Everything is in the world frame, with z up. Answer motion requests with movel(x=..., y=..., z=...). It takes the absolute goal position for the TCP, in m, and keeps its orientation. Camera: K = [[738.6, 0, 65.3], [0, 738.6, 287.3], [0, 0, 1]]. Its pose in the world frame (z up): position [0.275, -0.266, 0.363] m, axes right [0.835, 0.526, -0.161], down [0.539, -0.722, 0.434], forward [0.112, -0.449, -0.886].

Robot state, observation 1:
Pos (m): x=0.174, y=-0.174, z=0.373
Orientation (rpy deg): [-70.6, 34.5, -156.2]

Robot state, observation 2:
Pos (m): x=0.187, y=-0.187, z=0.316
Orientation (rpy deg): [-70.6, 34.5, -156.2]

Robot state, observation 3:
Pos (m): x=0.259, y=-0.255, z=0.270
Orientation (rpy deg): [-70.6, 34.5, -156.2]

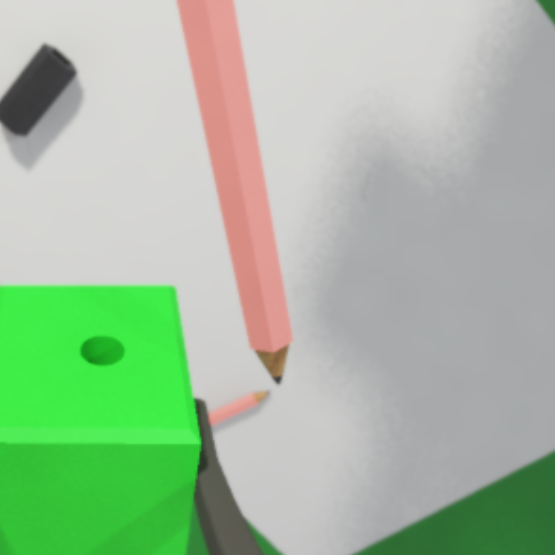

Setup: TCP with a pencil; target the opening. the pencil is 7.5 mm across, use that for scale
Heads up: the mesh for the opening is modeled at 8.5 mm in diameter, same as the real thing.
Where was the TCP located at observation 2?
x=0.187, y=-0.187, z=0.316

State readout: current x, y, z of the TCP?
x=0.259, y=-0.255, z=0.270

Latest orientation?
[-70.6, 34.5, -156.2]
